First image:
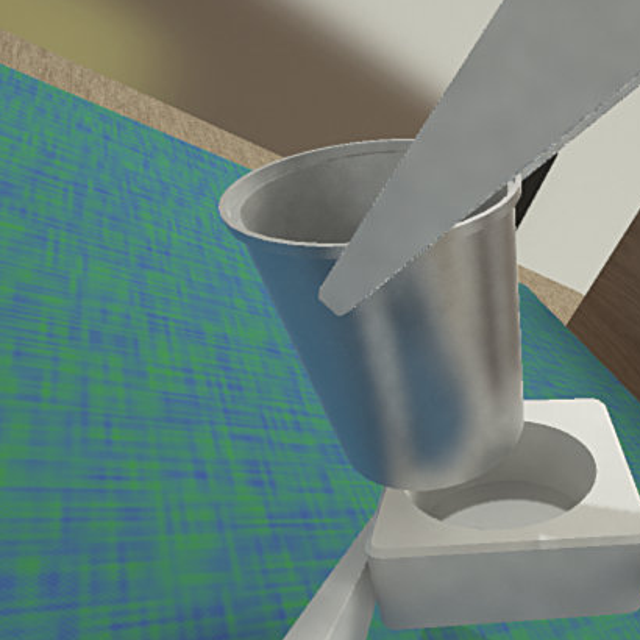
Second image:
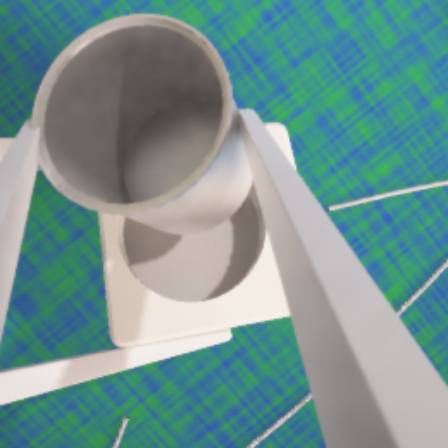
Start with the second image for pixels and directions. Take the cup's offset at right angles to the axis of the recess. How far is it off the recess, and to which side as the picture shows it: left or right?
2 mm to the left
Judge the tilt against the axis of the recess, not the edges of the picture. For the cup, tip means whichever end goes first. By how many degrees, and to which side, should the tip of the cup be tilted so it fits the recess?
14° to the left
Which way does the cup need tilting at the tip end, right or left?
Left
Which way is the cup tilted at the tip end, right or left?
Right
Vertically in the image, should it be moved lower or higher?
Lower
